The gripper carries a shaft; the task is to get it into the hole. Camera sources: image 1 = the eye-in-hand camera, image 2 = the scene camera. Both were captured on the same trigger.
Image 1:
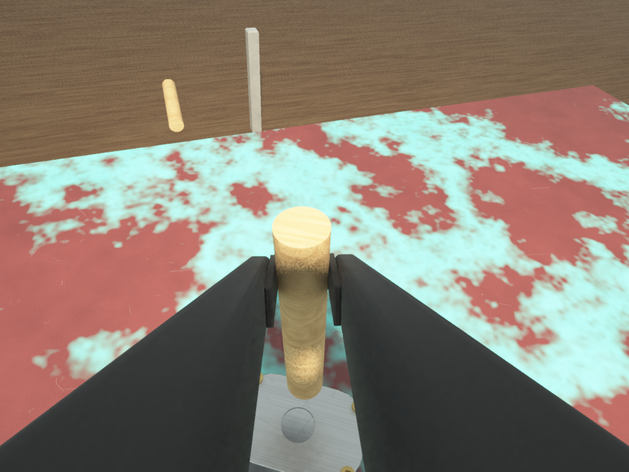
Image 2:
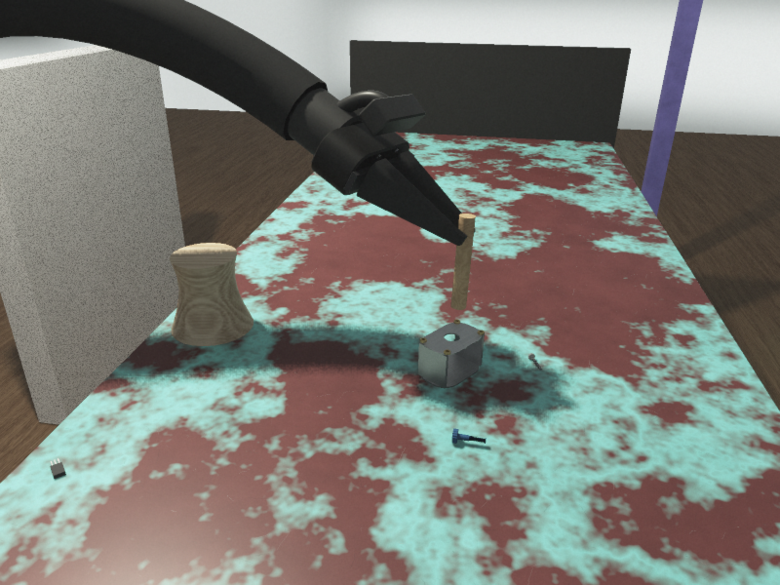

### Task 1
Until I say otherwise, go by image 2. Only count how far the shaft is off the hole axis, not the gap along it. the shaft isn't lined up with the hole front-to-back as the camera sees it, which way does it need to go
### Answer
back, away from the camera
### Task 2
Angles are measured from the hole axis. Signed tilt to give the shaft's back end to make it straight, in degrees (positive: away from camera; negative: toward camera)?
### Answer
-3°
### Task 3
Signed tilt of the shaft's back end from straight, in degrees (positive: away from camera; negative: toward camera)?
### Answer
+3°
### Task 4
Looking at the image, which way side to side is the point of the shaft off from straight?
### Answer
Left
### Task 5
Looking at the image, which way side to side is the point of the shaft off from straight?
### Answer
Left
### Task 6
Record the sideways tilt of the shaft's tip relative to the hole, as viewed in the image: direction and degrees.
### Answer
Left, 2°
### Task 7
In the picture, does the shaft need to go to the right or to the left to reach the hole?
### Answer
It needs to go to the left.
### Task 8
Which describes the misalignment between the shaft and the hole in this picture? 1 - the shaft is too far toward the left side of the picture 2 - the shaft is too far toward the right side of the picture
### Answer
2
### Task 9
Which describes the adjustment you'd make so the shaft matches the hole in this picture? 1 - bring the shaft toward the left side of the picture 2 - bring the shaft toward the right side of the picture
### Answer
1
